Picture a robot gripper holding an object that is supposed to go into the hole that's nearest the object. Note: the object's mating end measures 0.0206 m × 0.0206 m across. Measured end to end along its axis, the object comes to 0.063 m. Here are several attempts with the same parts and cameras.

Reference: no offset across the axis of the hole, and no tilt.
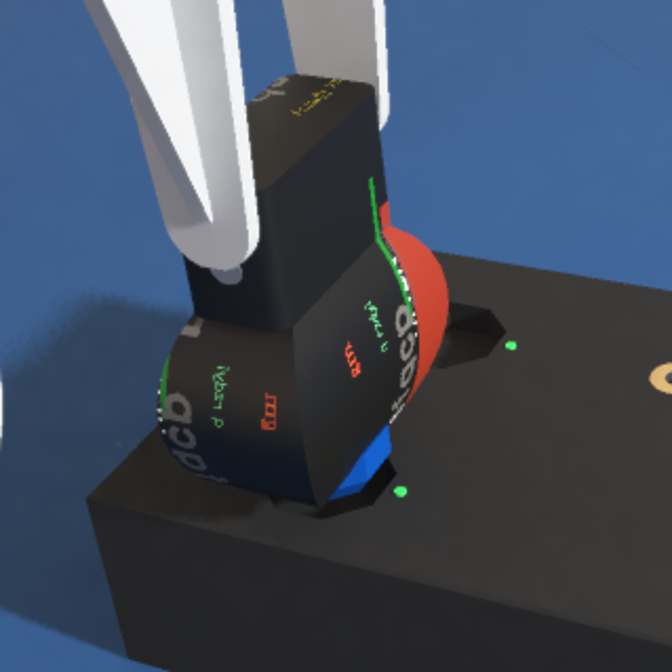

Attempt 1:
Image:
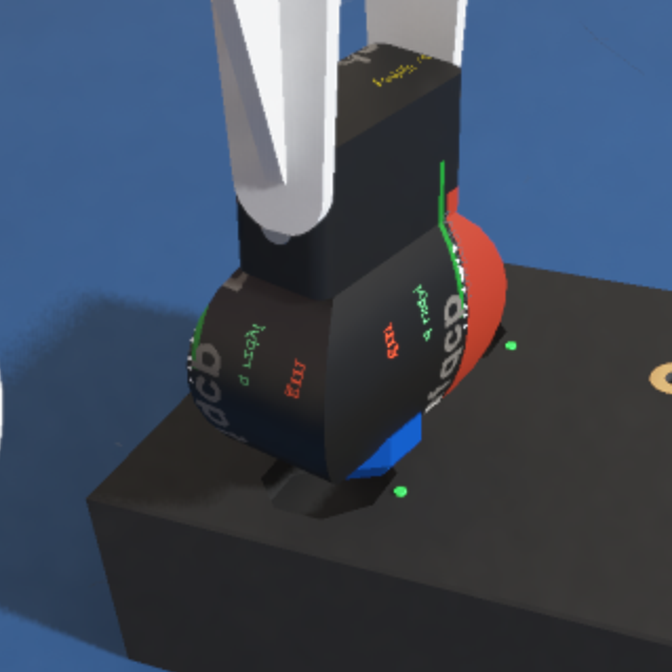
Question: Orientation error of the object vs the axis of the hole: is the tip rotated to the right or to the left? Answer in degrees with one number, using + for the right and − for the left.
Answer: -6
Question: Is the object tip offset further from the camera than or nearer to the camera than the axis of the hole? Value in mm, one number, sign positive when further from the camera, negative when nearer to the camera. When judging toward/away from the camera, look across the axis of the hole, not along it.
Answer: -3
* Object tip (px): [354, 449]
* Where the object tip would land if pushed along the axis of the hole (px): [359, 482]
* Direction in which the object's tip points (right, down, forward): [-0.03, 0.81, 0.59]

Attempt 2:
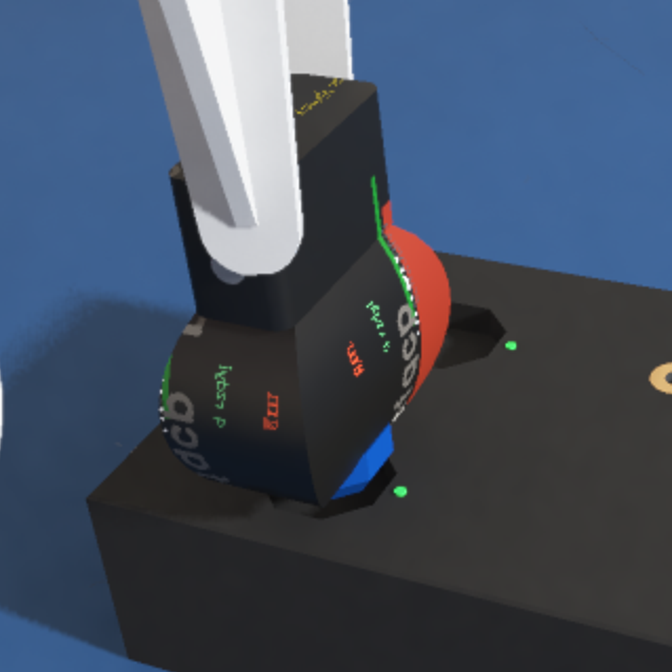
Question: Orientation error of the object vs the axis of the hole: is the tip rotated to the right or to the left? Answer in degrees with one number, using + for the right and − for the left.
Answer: 0
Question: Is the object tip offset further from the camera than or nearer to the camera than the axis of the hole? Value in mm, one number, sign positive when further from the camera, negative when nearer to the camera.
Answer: 0
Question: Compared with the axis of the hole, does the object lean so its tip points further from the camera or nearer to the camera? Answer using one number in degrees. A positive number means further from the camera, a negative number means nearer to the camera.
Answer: 0
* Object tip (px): [330, 470]
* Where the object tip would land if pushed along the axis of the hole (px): [330, 476]
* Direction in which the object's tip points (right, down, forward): [0.08, 0.81, 0.59]

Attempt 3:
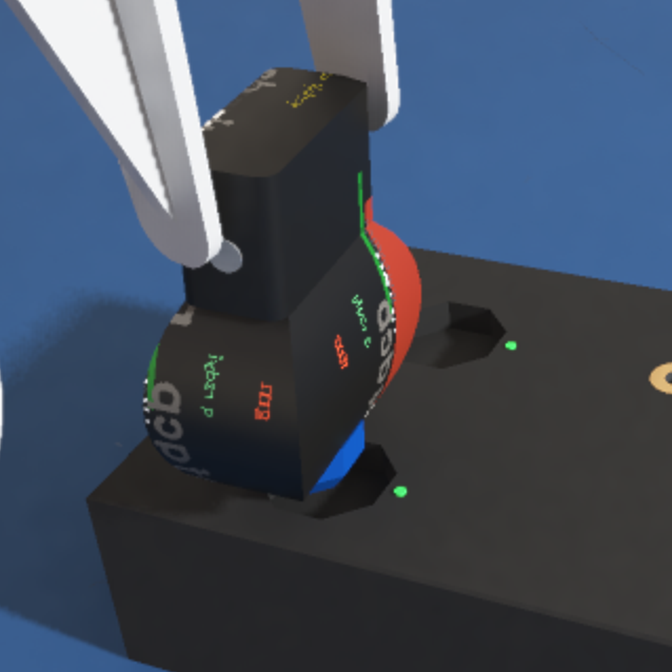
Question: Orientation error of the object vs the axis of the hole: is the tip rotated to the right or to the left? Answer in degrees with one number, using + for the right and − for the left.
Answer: -4
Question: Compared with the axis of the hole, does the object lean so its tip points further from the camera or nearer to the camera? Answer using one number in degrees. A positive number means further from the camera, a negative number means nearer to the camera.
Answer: 0
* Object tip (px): [299, 467]
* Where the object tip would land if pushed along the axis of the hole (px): [301, 478]
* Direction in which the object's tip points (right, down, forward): [0.01, 0.82, 0.57]

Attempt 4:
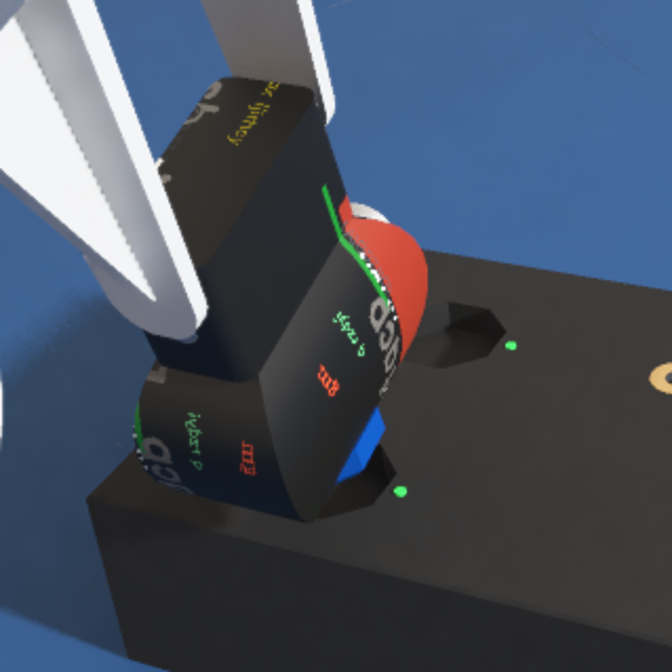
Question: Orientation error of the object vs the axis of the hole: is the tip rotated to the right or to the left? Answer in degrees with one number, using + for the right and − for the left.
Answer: +8
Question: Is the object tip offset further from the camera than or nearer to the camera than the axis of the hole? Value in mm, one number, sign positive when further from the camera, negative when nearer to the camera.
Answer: -3
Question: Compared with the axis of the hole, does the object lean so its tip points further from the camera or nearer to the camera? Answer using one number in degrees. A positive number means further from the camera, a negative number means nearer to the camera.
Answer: +14
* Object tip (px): [324, 449]
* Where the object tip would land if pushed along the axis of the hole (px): [329, 485]
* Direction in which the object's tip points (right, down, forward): [0.18, 0.62, 0.77]

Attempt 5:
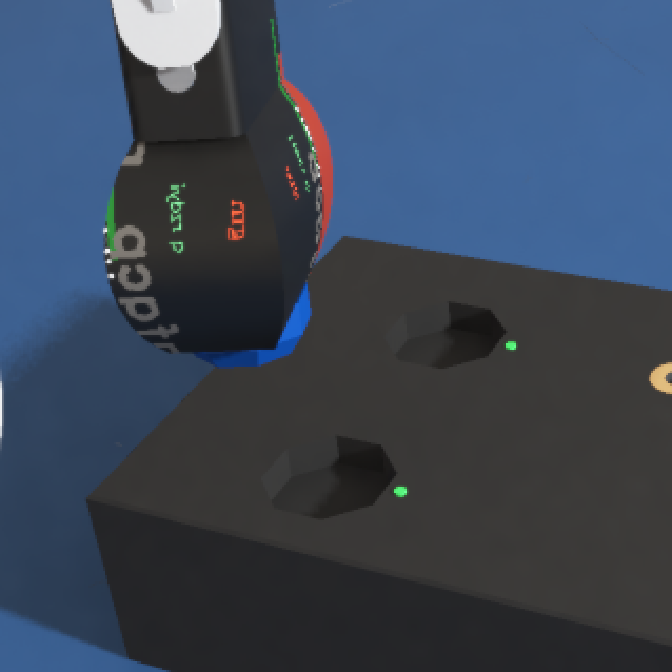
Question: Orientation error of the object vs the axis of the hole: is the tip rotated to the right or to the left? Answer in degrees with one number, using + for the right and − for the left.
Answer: -2
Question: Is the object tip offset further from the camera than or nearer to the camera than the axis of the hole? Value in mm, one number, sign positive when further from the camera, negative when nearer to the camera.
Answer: +7
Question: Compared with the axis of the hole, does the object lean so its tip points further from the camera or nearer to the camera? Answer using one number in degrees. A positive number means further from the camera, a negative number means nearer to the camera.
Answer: -10
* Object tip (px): [247, 347]
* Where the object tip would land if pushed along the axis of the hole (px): [268, 460]
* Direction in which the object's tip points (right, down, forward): [0.08, 0.90, 0.43]

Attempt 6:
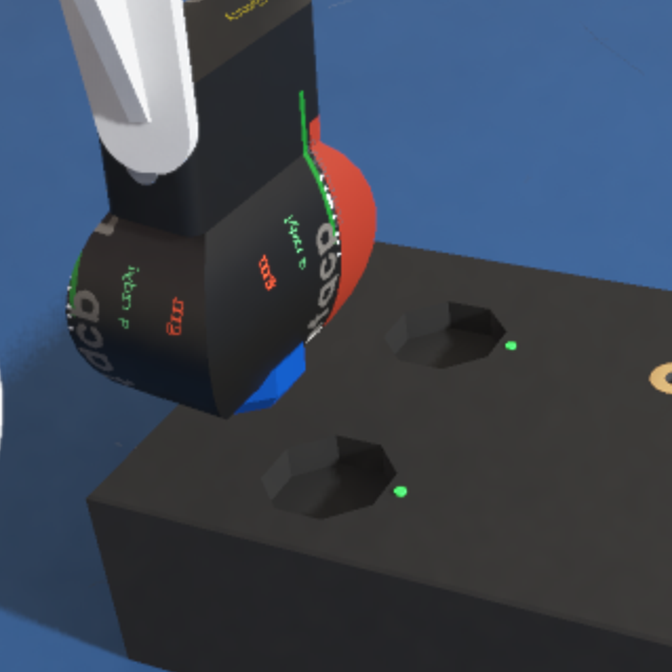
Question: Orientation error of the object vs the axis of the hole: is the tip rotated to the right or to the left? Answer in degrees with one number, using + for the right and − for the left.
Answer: -4
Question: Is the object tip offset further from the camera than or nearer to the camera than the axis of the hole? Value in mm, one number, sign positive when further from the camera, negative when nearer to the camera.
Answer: +9
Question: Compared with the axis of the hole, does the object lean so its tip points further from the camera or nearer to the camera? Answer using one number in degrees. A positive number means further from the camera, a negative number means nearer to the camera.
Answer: +2
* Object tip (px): [241, 384]
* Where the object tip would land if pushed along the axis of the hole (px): [254, 455]
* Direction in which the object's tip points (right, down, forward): [0.00, 0.79, 0.61]

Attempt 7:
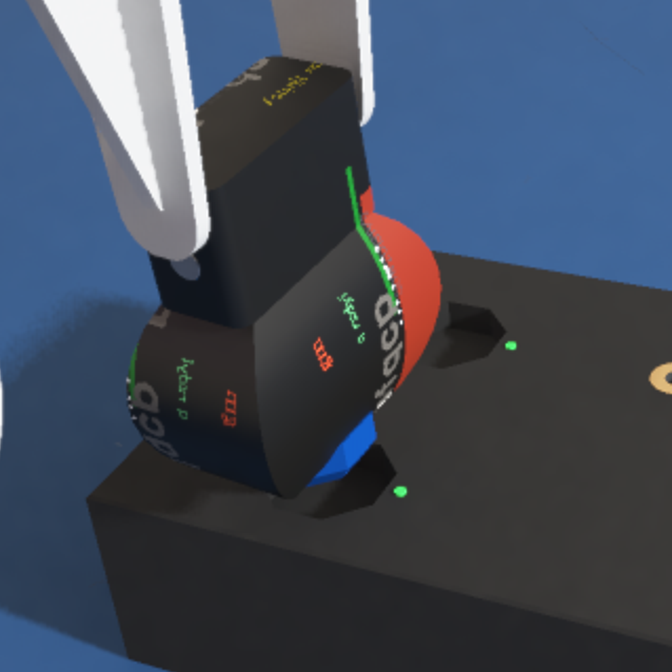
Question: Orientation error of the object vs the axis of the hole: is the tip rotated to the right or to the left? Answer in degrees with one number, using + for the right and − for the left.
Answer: +2
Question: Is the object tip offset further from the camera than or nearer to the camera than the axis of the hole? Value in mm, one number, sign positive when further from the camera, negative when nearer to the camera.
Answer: 0
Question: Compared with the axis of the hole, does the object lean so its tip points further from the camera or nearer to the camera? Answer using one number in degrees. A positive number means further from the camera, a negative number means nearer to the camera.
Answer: +3
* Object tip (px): [314, 454]
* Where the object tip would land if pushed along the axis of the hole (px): [318, 479]
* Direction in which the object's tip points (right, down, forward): [0.11, 0.77, 0.63]
